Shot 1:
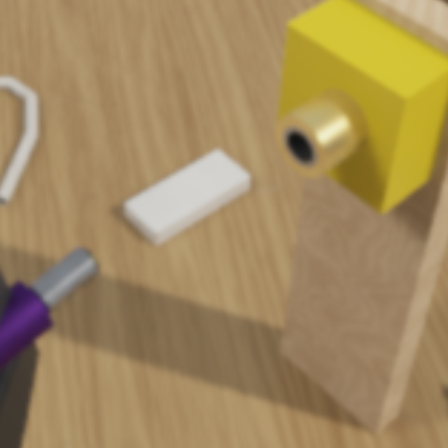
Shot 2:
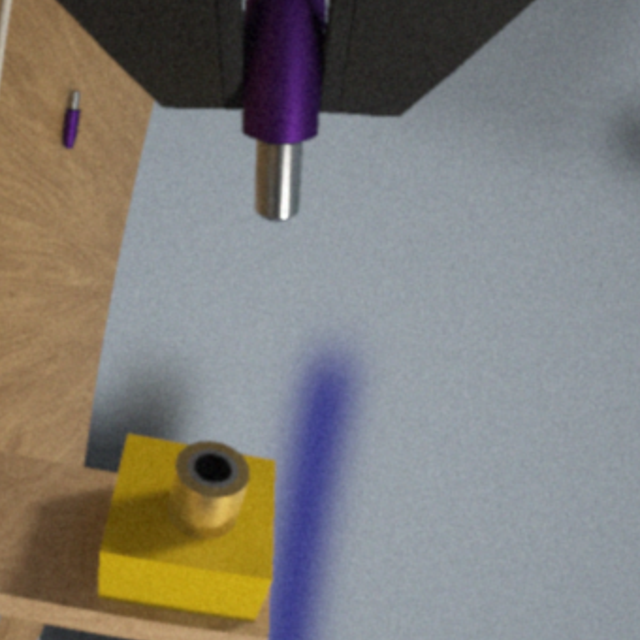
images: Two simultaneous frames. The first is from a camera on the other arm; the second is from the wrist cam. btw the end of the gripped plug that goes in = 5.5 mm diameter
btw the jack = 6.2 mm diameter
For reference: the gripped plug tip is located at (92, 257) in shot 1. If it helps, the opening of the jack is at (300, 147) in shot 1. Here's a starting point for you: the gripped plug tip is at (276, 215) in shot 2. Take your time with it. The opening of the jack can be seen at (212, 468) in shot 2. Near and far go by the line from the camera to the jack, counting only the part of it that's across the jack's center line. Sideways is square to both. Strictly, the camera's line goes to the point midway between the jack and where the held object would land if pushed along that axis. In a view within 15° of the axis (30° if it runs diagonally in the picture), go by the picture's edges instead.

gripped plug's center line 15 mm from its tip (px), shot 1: (14, 320)
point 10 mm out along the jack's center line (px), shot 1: (259, 174)
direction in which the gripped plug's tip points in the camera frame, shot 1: [0.74, -0.57, 0.36]
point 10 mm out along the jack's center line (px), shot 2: (224, 423)
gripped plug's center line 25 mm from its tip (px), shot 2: (285, 14)
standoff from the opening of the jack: 42.2 mm
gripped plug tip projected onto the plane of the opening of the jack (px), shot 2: (215, 448)
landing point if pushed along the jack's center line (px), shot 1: (282, 133)

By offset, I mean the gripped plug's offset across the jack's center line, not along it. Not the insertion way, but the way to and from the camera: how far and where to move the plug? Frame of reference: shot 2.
4.3 mm closer to the camera

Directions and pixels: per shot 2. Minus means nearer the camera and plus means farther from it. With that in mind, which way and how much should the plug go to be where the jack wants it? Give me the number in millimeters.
-4.3 mm

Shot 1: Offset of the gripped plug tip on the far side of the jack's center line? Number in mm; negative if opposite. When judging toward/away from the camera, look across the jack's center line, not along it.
2.3

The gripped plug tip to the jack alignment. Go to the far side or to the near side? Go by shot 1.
near side
